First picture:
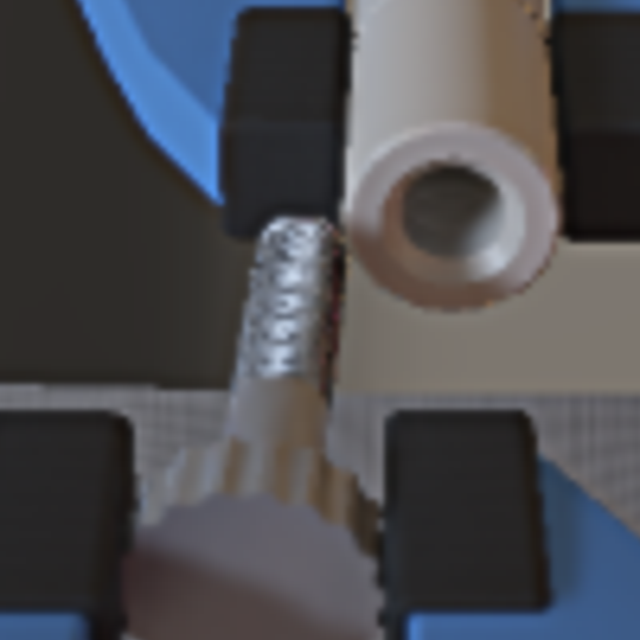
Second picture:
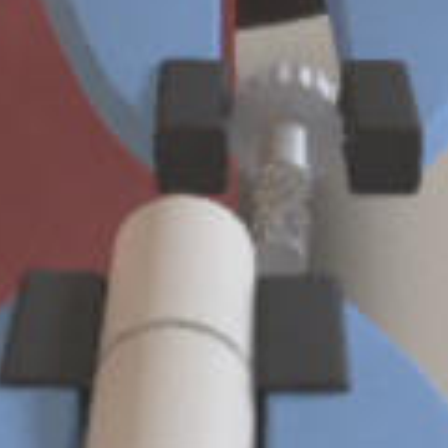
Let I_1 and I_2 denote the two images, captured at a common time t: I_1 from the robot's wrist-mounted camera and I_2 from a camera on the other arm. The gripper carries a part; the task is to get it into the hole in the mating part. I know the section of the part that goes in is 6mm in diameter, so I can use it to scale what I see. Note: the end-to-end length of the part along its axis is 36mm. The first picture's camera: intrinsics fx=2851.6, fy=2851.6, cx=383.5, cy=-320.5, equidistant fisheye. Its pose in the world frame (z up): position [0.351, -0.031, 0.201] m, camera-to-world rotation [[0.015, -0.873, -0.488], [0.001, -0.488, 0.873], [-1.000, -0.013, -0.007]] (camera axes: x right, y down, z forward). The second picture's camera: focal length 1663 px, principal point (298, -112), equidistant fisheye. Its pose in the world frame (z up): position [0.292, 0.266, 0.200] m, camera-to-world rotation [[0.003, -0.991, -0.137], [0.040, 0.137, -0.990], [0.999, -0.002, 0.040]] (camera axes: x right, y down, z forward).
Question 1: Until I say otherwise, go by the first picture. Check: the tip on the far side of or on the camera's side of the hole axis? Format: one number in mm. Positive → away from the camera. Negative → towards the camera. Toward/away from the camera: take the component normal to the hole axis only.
+2.0
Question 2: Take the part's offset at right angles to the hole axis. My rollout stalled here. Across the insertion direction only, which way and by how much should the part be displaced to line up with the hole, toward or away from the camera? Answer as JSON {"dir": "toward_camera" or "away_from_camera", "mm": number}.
{"dir": "toward_camera", "mm": 2.0}
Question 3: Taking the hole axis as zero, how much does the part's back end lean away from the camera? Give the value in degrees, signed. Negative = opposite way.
+2
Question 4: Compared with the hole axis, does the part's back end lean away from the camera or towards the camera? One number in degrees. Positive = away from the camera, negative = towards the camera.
+2
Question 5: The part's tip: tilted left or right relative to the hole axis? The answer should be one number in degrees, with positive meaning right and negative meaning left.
+2
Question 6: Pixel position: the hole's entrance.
(452, 222)
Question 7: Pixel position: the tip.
(303, 253)
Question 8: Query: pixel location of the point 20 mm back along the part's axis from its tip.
(275, 433)
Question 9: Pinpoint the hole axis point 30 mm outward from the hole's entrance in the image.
(456, 489)
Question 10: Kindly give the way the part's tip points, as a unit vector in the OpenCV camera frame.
[0.06, -0.34, 0.94]
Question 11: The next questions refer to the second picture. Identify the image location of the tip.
(277, 263)
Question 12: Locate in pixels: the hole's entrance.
(184, 254)
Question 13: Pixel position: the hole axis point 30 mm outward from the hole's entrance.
(194, 120)
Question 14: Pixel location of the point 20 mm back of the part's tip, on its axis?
(282, 174)
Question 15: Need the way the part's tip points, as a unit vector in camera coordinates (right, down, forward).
[-0.02, 0.29, -0.96]
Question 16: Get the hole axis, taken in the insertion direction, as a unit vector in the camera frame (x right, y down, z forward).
[0.02, 0.32, -0.95]
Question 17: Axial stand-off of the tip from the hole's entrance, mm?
1.2 mm
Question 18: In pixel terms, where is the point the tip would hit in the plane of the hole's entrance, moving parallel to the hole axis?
(277, 269)
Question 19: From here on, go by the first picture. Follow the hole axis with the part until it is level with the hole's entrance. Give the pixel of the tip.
(304, 244)
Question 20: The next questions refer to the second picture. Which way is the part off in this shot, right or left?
It's off to the right.
